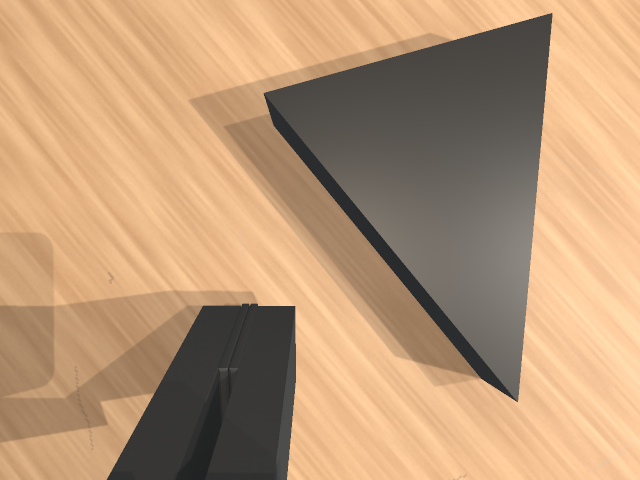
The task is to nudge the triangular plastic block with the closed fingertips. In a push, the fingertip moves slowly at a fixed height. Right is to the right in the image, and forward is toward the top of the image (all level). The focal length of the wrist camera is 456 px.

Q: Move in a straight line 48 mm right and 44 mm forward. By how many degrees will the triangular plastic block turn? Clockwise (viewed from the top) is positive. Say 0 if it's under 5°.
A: 0

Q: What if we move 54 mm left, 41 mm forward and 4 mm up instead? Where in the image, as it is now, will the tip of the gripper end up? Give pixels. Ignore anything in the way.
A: (42, 183)
